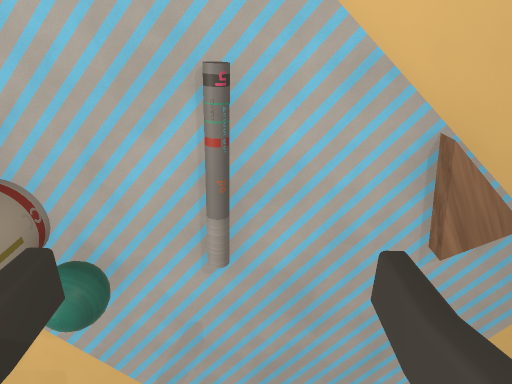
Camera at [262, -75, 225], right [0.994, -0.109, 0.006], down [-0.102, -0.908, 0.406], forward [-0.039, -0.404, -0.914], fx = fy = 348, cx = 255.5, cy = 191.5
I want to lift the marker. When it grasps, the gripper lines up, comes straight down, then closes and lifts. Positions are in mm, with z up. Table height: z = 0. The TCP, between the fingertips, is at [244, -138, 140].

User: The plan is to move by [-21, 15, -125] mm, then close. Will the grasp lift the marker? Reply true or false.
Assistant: false
